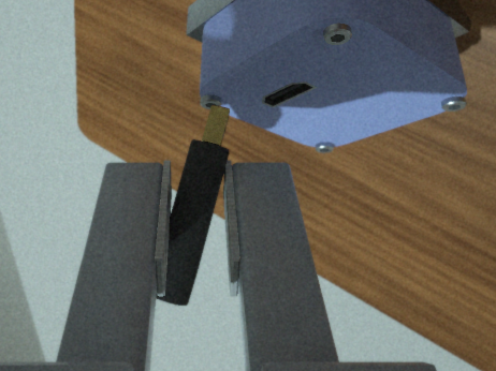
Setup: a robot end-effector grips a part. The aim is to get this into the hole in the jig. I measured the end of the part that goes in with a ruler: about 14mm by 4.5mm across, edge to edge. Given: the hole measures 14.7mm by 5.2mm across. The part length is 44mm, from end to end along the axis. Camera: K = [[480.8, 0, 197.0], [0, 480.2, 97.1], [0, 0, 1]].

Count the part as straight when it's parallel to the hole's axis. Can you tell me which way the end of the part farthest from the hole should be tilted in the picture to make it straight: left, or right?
Right
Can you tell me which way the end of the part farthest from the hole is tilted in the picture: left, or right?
Left
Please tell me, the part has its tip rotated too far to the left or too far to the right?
Too far to the right.
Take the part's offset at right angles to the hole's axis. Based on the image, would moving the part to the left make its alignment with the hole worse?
Yes
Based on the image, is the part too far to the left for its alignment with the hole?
Yes
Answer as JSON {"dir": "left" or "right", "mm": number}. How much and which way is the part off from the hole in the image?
{"dir": "left", "mm": 16.5}
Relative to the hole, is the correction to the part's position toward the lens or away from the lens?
Away from the lens
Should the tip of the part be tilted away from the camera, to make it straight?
Yes
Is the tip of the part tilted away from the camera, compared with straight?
No
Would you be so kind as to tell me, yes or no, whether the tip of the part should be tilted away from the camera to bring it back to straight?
Yes
